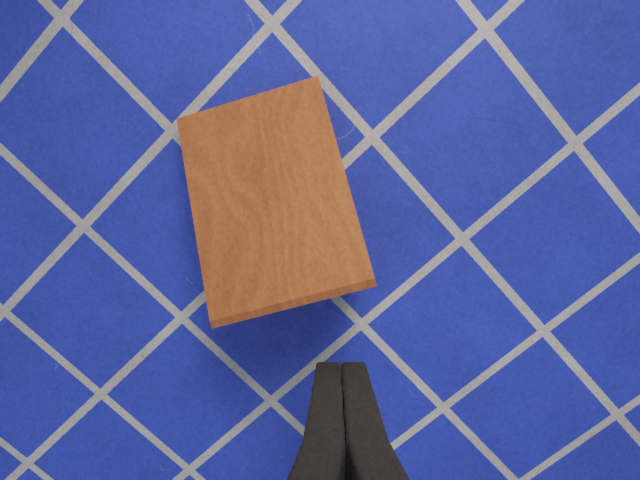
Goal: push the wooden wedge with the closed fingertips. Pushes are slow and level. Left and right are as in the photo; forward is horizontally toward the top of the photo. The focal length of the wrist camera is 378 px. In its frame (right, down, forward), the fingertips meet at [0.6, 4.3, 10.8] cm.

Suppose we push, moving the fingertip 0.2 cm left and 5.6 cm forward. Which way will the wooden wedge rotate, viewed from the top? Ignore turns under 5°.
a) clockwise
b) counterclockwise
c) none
b

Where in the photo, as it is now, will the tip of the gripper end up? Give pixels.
[336, 193]

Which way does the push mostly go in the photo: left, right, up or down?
up

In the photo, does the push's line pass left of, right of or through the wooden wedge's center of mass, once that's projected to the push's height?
Right of it
